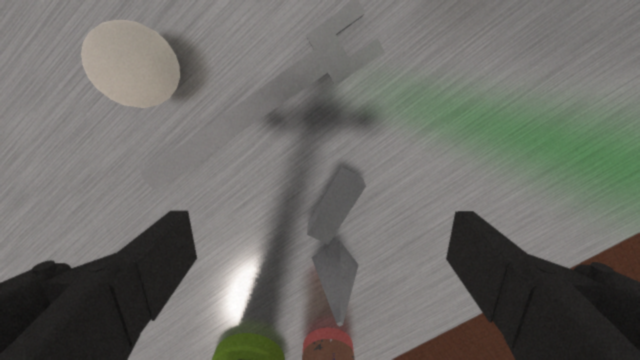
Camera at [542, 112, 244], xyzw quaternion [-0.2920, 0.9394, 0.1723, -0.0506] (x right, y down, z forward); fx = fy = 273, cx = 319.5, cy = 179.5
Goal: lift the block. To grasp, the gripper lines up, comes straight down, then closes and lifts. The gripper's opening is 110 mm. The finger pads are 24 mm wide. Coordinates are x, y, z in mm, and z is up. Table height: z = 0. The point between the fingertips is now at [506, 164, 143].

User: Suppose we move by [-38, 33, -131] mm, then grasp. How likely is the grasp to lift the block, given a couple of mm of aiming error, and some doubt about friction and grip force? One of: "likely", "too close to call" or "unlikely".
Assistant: likely

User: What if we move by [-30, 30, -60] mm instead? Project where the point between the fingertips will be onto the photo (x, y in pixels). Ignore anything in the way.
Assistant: [333, 240]

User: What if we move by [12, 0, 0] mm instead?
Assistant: [297, 221]
